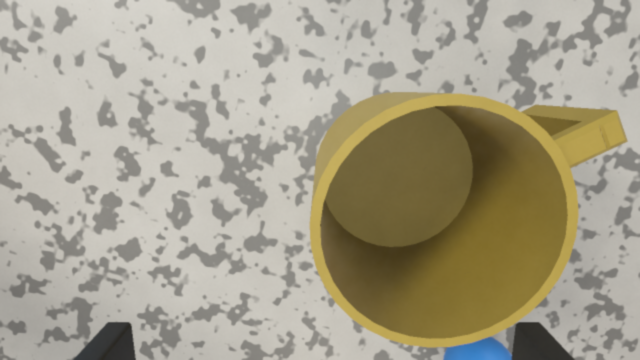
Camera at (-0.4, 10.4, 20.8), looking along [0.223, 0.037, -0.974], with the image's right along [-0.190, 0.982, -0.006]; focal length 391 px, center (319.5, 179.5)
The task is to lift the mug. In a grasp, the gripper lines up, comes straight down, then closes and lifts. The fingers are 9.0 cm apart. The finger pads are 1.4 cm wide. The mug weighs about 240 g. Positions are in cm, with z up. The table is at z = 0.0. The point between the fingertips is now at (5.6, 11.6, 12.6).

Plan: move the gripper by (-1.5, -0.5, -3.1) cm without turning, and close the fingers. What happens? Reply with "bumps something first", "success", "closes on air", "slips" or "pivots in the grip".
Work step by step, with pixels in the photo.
Open fingertips: (171, 242) and (464, 242)
Their height above the table: 9.5 cm
Way in: clear.
Between the pads: nothing. They close 0.9 cm short of it.
Answer: closes on air

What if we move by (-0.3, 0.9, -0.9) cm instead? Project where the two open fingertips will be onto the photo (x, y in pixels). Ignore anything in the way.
(186, 326) and (531, 326)
